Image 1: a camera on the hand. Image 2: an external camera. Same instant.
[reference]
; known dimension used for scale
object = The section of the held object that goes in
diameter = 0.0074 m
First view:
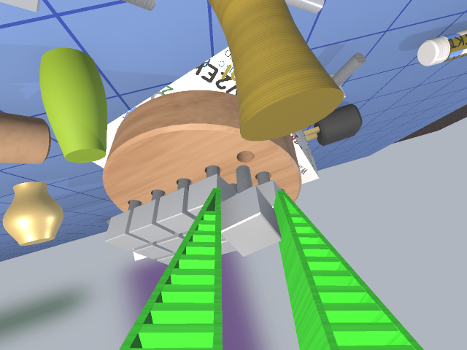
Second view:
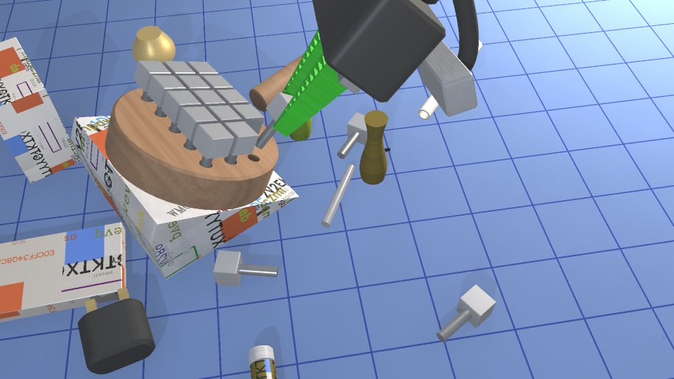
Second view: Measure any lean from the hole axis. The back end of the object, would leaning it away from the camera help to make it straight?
No
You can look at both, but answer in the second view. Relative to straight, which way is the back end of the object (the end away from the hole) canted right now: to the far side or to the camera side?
Far side
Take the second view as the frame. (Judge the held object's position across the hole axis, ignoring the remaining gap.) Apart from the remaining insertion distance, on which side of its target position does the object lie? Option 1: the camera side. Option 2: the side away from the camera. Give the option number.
2
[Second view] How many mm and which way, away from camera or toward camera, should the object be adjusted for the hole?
2.0 mm toward the camera.
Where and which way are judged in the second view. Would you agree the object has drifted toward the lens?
No
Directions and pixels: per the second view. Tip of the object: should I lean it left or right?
Right.
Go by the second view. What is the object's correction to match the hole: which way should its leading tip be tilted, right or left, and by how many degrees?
Right, 17 degrees
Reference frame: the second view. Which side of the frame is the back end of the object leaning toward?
Right
